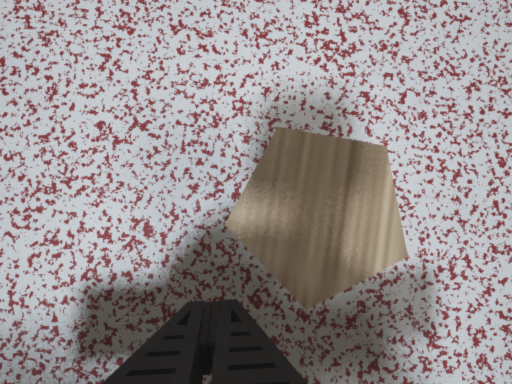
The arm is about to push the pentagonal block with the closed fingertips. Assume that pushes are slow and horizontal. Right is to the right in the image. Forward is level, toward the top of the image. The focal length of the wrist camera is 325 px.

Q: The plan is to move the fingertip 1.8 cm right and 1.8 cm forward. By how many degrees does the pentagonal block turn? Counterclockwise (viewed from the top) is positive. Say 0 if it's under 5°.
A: 0

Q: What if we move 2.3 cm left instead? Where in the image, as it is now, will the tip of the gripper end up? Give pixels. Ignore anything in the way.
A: [126, 315]

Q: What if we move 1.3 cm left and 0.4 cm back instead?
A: [163, 331]
